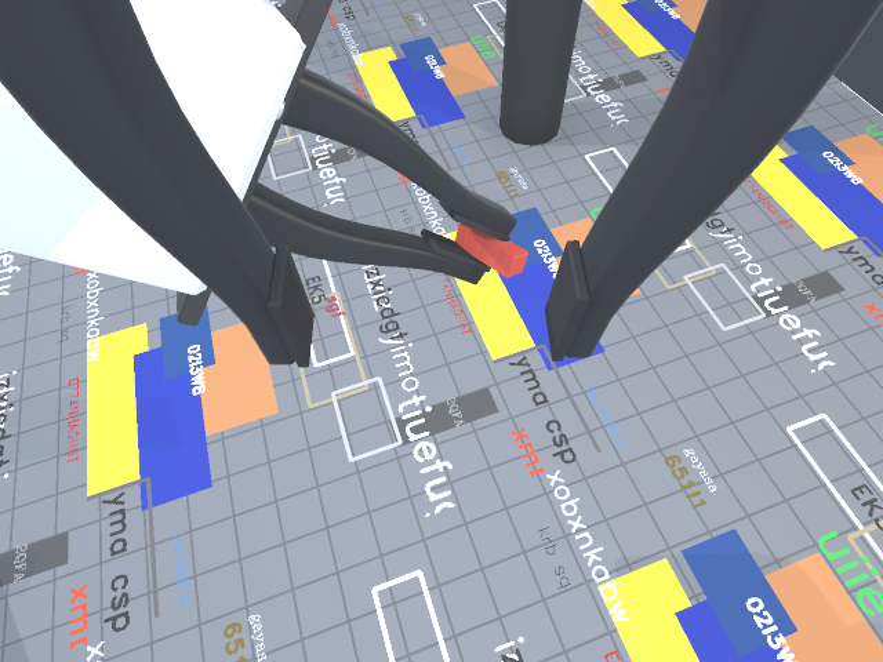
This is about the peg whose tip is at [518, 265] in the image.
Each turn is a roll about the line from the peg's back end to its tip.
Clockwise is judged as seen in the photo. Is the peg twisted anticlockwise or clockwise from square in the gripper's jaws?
anticlockwise

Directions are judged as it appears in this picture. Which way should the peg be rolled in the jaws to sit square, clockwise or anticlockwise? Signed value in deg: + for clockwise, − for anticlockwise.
19.4
